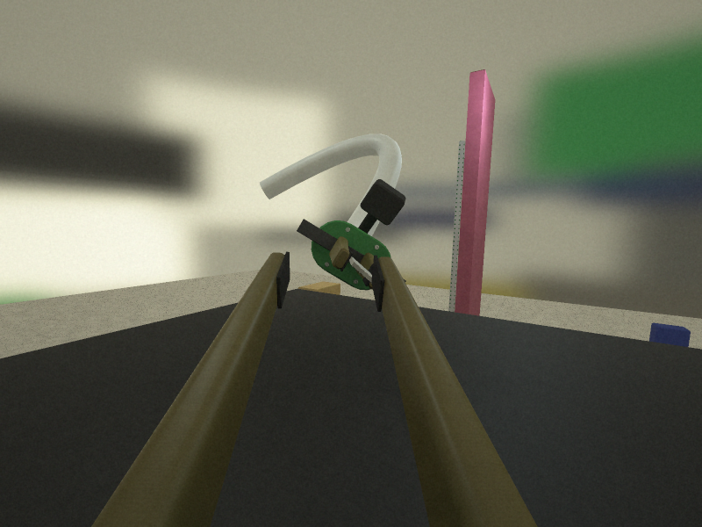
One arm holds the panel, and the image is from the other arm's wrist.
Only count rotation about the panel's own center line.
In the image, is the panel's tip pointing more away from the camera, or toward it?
toward

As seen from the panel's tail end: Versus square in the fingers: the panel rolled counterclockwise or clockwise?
counterclockwise
